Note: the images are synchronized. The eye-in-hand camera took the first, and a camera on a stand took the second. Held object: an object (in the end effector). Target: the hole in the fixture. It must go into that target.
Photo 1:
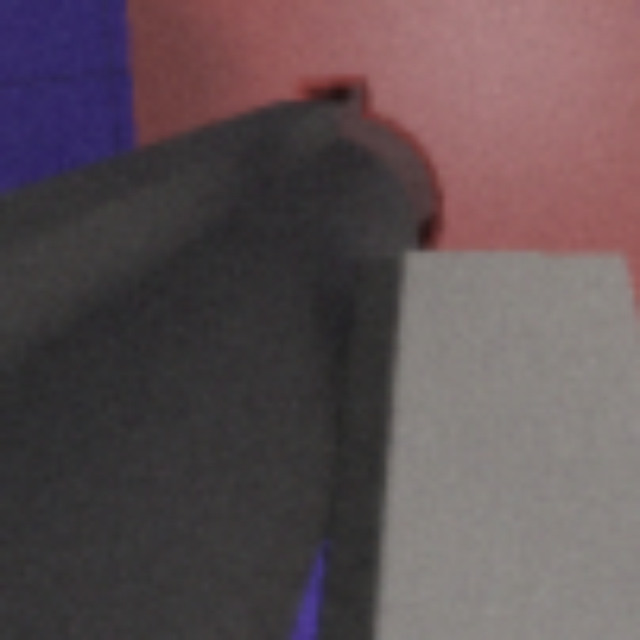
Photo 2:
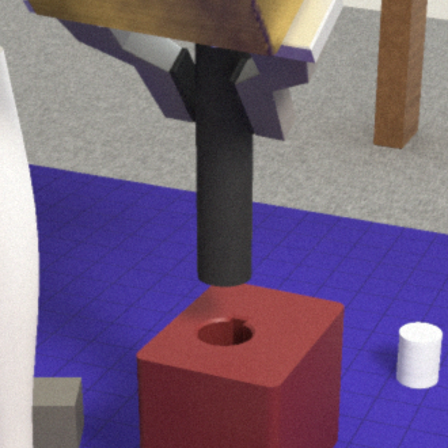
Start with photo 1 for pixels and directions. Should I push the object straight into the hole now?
No. Twist the object 4° counterclockwise, as seen from its rear end. Then slide it straight in.
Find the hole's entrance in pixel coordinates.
(339, 209)
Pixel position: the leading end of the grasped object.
(311, 238)
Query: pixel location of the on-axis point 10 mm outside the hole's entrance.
(327, 223)
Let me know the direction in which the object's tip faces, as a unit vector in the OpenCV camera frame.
[0.03, 0.00, 1.00]
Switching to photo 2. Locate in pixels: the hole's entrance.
(224, 331)
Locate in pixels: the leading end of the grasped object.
(224, 275)
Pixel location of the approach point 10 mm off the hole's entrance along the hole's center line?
(224, 304)
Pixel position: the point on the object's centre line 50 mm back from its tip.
(224, 124)
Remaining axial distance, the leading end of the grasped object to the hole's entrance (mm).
20.3 mm
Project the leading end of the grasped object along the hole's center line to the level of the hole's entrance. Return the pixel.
(224, 331)
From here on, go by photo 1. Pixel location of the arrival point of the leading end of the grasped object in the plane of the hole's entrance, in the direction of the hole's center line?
(338, 209)
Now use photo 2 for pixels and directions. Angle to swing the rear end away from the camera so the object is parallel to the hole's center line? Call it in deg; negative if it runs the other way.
0
